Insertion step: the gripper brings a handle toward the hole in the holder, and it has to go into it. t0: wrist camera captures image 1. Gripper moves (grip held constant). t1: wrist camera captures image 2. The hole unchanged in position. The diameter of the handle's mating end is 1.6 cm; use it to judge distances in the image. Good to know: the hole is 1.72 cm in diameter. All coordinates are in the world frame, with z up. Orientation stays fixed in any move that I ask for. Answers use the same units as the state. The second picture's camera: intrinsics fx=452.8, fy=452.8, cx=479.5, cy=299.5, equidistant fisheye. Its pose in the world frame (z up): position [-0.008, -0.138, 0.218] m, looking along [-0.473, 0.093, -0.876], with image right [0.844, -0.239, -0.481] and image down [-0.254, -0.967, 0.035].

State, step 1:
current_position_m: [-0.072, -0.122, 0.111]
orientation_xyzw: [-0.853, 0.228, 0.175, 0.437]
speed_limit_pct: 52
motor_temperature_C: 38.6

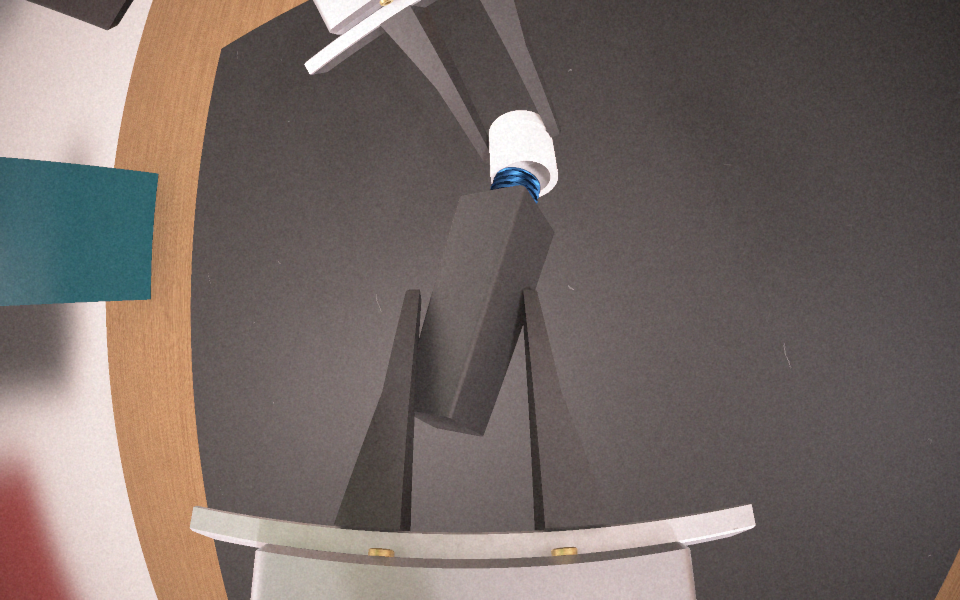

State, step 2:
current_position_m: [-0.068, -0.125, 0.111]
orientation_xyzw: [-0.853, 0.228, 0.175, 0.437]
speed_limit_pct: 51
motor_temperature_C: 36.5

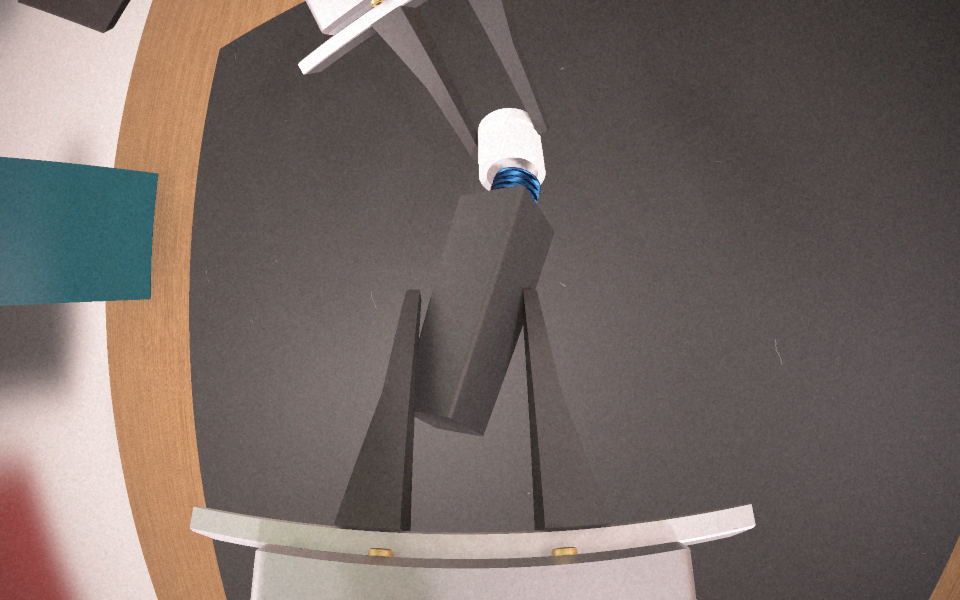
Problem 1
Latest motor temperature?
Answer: 36.5 C

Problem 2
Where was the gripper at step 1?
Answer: [-0.072, -0.122, 0.111]

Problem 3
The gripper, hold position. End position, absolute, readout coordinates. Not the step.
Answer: [-0.068, -0.125, 0.111]

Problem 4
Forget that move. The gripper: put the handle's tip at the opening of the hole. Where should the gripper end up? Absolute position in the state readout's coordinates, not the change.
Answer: [-0.070, -0.121, 0.108]
